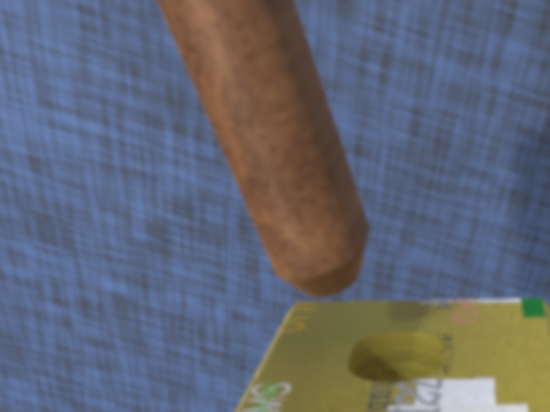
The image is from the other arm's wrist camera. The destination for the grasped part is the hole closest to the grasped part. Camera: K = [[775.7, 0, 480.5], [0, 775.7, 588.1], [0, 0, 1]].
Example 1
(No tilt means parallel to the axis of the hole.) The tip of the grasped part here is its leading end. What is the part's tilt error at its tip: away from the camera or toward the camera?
The tip is off by 5° away from the camera.
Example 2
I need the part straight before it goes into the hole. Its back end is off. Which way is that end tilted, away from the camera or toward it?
Toward the camera.
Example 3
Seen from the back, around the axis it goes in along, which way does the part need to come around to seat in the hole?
Counterclockwise
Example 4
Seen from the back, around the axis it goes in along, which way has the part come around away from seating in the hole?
Clockwise
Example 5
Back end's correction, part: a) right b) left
a
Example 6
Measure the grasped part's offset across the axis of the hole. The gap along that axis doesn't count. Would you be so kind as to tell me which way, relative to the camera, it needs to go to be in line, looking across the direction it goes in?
Toward the camera
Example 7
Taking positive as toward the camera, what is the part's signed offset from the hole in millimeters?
-1.3 mm
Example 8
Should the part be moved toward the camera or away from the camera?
toward the camera
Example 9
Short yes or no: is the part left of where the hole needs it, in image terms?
Yes
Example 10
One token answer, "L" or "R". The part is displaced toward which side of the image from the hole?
L
